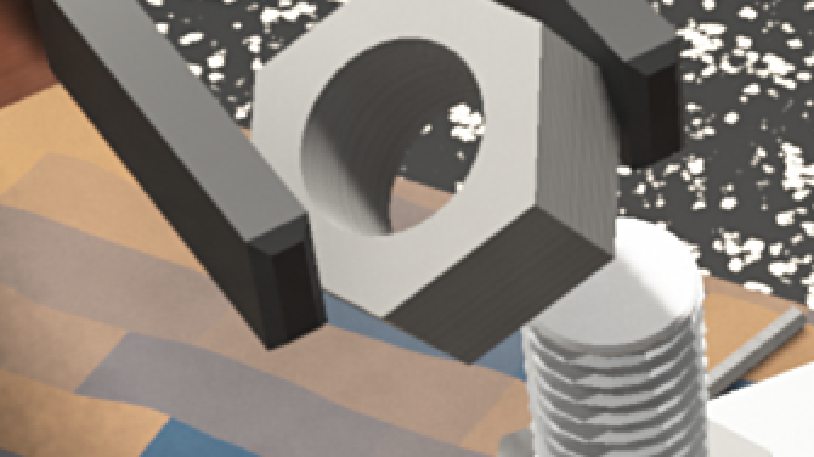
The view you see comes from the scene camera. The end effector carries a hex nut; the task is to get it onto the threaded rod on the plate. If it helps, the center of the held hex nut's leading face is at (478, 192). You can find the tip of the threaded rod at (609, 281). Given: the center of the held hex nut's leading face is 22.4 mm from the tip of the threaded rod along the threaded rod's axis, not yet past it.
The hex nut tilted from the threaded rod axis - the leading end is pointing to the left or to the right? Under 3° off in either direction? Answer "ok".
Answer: Right
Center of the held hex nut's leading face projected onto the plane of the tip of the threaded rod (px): (492, 313)
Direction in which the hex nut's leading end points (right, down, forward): [0.36, 0.30, 0.88]
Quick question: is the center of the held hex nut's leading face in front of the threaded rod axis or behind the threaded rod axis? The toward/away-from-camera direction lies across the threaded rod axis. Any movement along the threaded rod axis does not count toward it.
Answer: In front
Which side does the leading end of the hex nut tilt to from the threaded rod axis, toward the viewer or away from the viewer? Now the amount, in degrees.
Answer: 20° away
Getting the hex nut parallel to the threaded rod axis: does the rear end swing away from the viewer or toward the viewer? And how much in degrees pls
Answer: 20° away
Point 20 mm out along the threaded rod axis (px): (600, 173)
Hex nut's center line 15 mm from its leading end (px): (415, 151)
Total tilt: 32°
